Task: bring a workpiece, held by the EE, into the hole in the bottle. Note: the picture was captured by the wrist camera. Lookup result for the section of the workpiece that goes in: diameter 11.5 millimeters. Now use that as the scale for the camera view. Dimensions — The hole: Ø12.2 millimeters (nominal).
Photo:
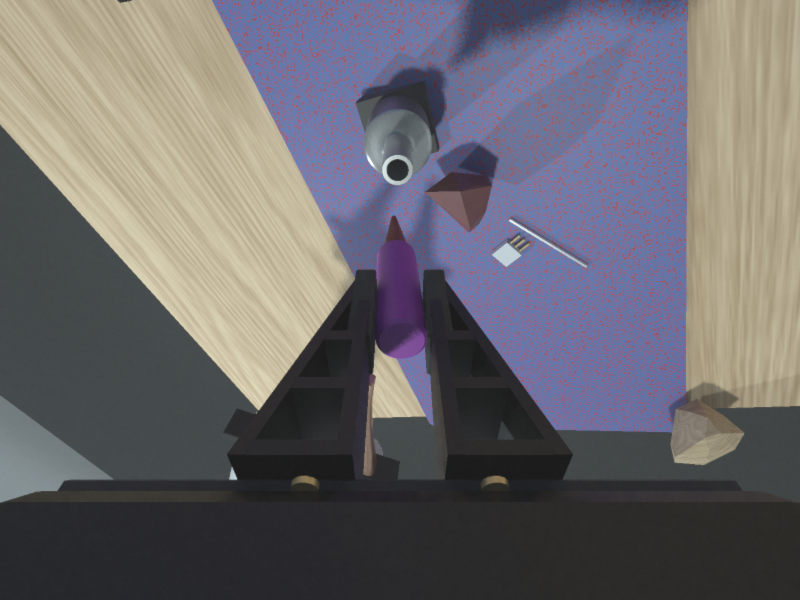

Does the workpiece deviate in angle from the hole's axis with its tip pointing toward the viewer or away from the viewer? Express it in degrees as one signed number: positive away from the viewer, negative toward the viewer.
+3

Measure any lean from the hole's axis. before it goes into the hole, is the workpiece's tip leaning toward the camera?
no

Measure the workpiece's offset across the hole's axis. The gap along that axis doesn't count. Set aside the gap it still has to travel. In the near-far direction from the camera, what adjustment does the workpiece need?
Move it nearer the camera.

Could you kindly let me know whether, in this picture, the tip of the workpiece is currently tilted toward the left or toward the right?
The tip is tilted toward the left.

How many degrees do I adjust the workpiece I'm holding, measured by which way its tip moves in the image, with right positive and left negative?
2°
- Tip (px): (393, 217)
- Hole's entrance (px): (397, 170)
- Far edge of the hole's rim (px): (397, 181)
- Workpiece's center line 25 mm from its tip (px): (395, 241)
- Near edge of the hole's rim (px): (397, 159)
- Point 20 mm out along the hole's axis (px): (397, 184)
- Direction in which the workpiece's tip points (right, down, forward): [-0.04, -0.55, 0.83]
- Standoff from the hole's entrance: 44.9 mm
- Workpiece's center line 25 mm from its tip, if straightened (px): (393, 243)
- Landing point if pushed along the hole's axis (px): (394, 181)
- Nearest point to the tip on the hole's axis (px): (397, 204)
